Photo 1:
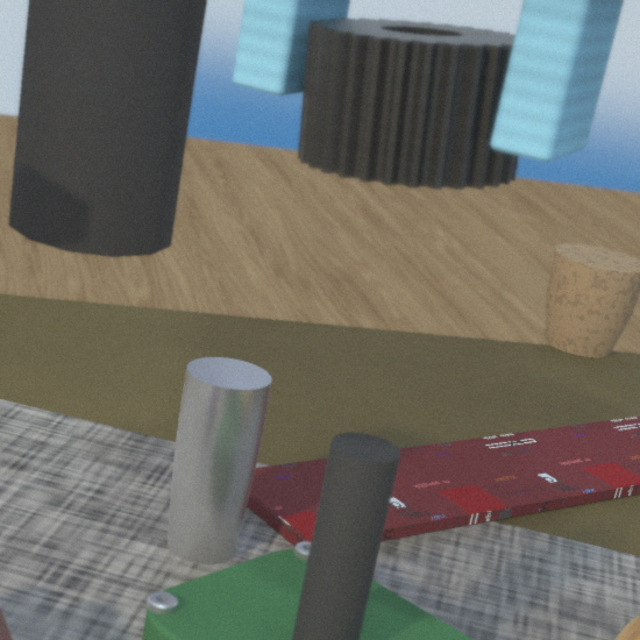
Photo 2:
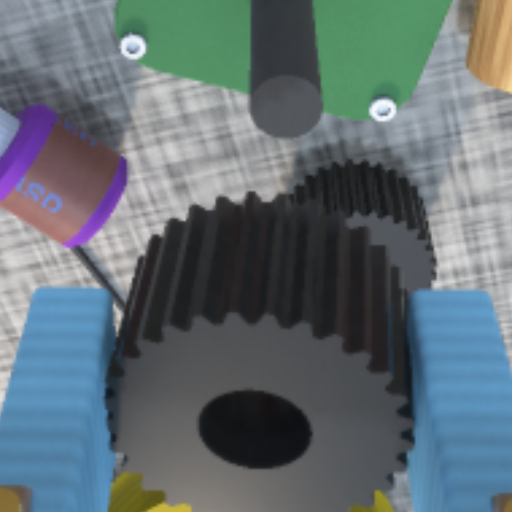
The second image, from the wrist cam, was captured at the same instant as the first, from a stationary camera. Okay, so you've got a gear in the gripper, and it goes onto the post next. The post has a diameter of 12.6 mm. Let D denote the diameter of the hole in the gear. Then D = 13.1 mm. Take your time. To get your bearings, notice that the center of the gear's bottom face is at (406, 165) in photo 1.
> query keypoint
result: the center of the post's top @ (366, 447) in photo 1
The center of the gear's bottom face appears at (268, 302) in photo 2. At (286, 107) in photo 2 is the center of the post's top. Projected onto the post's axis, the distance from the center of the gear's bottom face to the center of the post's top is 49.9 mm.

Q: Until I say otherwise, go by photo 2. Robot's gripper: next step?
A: Swing the gear's back end 5 degrees right, pivoting on its leading end. Move the gear 0.3 cm right. Then guide it straight on.
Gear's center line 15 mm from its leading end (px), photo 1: (417, 72)
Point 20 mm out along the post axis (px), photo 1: (388, 342)
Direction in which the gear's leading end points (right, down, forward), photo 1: [-0.07, 0.92, 0.39]
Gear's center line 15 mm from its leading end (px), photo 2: (259, 388)
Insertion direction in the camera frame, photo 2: [0.04, -0.51, 0.86]
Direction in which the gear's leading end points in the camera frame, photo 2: [0.12, -0.53, 0.84]
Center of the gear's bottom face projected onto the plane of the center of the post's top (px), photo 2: (266, 106)
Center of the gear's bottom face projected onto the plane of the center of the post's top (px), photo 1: (349, 440)

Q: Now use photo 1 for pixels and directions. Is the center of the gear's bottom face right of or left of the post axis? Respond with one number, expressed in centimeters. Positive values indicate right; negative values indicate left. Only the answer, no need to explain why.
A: -0.3
